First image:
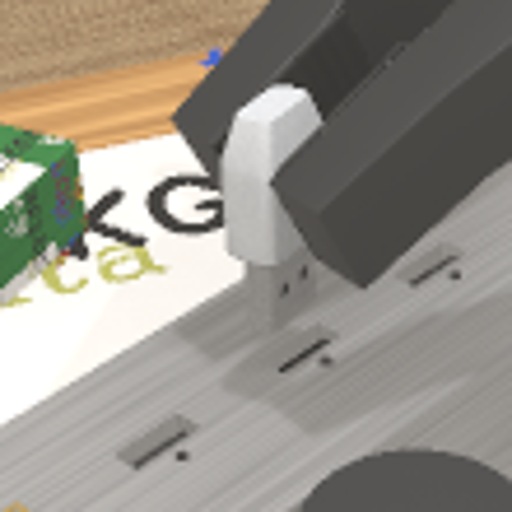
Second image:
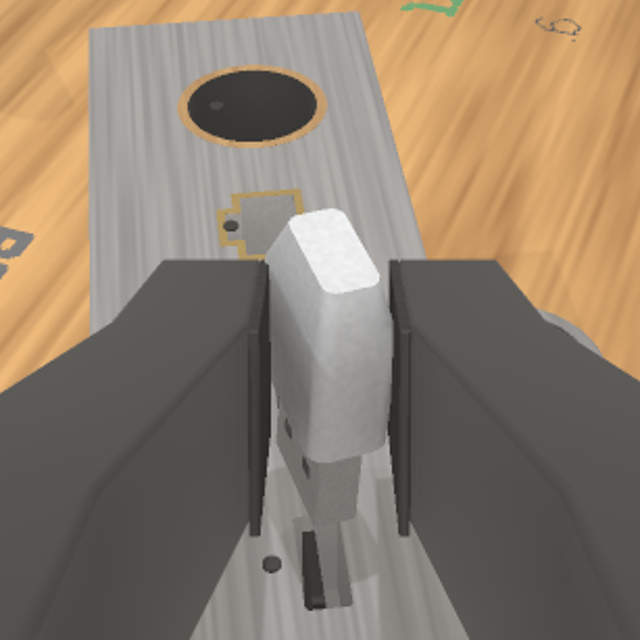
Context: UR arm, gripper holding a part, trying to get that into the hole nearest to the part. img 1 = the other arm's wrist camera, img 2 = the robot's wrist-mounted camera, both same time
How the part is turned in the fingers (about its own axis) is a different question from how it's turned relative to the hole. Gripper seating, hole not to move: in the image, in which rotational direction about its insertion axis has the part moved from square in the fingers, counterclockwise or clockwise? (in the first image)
Counterclockwise
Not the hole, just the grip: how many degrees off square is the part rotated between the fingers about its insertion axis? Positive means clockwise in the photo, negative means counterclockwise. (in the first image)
-21°
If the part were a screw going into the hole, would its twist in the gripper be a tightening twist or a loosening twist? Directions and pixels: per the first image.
It would be a loosening twist of 21 degrees.
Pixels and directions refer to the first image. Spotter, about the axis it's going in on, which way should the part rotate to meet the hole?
Clockwise
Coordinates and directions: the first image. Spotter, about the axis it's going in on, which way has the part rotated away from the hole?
Counterclockwise
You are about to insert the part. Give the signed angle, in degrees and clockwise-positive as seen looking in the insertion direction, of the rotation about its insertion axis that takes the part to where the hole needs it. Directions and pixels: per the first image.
+14°
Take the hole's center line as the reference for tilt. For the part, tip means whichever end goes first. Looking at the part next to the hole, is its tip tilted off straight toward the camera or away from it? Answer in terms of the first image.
Its tip is tilted off toward the camera.
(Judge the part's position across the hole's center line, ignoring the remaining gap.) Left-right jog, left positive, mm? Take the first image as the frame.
-2.3 mm
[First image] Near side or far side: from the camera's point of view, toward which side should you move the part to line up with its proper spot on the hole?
Far side
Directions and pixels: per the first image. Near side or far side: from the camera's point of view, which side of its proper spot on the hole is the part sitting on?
Near side
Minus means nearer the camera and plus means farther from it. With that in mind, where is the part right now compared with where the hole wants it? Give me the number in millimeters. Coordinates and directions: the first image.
-2.6 mm
